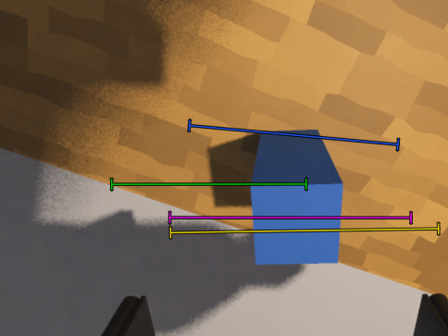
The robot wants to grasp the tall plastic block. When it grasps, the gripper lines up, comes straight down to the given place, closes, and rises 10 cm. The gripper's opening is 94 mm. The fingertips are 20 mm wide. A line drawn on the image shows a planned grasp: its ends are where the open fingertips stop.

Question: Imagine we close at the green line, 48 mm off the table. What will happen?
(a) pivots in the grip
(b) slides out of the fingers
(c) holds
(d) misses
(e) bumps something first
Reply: e
